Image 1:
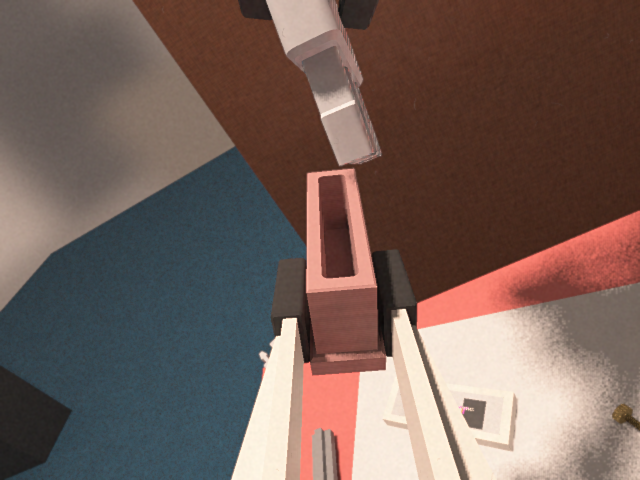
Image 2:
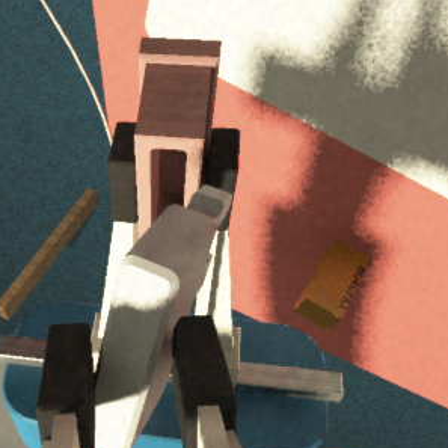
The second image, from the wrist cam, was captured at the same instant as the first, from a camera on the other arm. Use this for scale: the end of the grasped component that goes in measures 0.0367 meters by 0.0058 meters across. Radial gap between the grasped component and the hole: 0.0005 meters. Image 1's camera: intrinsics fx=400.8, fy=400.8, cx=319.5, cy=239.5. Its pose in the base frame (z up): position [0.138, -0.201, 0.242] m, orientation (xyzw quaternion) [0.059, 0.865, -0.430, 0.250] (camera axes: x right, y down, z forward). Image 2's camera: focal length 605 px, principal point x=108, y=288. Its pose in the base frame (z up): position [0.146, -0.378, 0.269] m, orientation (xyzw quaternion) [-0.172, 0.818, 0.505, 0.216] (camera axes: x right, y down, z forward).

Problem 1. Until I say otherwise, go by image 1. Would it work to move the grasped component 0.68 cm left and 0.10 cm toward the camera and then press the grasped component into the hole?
No. Tilt the grasped component's rear end 17 degrees right and 30 degrees toward the camera, pivoting on its leading end. Twist it 6 degrees counterclockwise, as seen from its rear end. Then make that move, and guide it straight in.
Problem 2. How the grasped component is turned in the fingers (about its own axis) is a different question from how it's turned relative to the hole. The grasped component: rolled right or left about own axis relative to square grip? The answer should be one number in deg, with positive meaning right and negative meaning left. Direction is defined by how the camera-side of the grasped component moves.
-15
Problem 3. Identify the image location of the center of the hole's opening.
x=335, y=217
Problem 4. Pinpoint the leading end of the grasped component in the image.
x=364, y=159
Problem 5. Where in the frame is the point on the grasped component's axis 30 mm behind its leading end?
x=311, y=9
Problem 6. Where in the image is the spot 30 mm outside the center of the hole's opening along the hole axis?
x=322, y=74
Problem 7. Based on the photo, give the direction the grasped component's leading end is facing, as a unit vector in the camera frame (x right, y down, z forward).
[0.35, 0.93, 0.11]
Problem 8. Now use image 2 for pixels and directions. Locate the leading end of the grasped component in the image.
x=195, y=263
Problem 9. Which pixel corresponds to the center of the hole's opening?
x=167, y=207
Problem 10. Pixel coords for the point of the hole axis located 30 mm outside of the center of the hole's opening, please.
x=150, y=341
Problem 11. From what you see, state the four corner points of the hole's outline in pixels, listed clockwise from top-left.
x=149, y=147, x=187, y=150, x=180, y=254, x=151, y=251
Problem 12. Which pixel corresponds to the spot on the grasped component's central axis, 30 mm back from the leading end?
x=137, y=349
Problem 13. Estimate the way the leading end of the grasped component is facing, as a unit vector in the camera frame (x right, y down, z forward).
[0.41, -0.49, 0.77]
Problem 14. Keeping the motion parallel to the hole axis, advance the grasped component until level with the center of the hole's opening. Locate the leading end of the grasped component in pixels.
x=200, y=208
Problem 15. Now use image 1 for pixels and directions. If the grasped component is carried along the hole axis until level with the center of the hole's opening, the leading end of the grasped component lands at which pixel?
x=366, y=213
